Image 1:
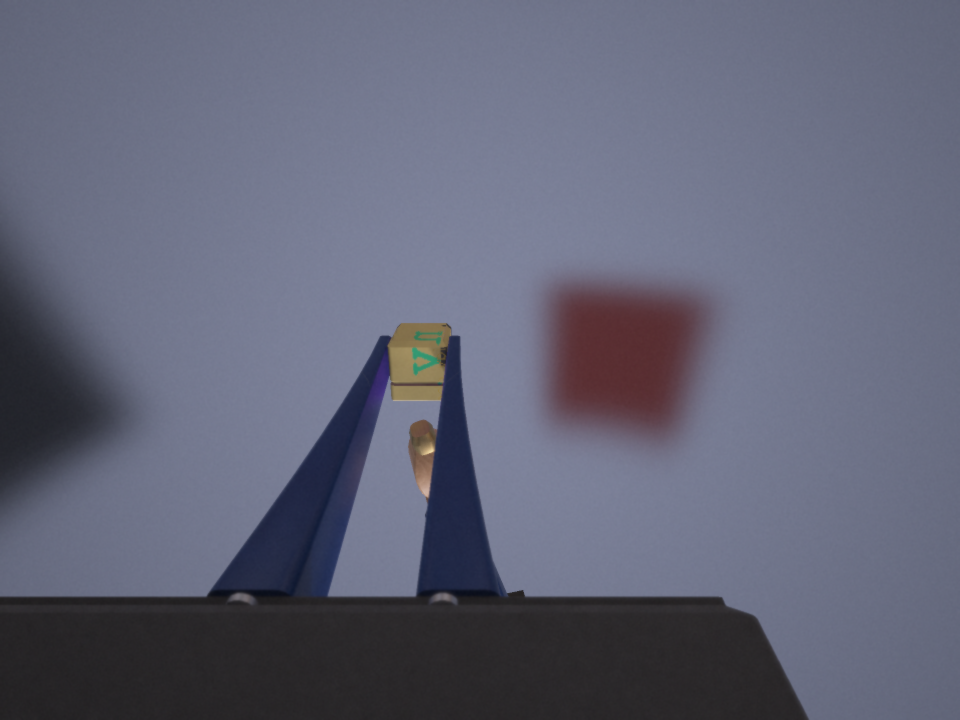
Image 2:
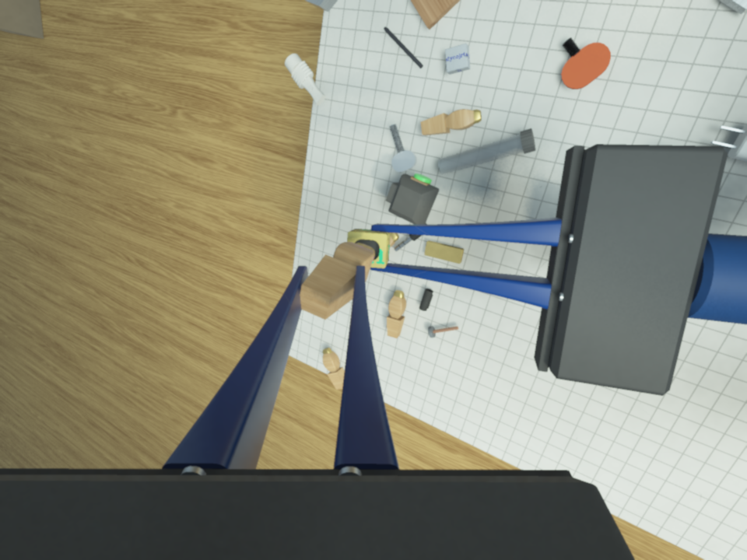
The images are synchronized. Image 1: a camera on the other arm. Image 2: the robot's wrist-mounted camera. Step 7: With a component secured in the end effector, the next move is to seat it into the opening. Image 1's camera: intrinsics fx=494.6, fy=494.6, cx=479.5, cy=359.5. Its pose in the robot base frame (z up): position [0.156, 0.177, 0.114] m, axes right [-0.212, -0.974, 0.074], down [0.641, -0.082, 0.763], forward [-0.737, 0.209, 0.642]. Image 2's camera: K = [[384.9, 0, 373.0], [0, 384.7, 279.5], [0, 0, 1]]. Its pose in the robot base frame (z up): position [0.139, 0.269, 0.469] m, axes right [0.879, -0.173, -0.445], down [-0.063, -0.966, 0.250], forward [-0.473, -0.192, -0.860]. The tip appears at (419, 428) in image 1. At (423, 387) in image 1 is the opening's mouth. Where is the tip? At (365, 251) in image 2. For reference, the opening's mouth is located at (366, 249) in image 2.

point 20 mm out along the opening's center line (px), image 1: (425, 429)
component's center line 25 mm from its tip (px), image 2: (349, 267)
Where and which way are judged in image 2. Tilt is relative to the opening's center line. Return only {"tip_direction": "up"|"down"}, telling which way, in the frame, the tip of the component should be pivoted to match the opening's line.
{"tip_direction": "down"}
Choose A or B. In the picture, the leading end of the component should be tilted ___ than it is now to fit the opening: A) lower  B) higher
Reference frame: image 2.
A
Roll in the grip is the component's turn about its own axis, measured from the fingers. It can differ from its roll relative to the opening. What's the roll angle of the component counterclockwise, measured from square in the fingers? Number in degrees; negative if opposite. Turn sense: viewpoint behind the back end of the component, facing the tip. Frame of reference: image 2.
-15.6
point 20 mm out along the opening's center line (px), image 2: (361, 254)
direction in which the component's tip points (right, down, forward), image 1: [-0.23, -0.81, -0.53]
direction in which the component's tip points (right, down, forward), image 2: [0.33, -0.41, 0.85]
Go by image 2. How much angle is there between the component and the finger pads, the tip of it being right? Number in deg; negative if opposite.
19.0
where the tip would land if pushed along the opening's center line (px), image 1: (417, 389)
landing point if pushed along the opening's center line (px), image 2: (369, 247)
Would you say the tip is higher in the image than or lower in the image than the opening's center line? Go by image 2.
higher
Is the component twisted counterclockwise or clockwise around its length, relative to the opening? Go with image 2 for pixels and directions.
clockwise
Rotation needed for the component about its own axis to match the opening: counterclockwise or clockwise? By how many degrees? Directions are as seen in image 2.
15.3° counterclockwise
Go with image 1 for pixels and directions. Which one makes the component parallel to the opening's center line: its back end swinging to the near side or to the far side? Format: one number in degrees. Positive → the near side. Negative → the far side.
9.9
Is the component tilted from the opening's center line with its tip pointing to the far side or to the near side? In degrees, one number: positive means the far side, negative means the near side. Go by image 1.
-9.9
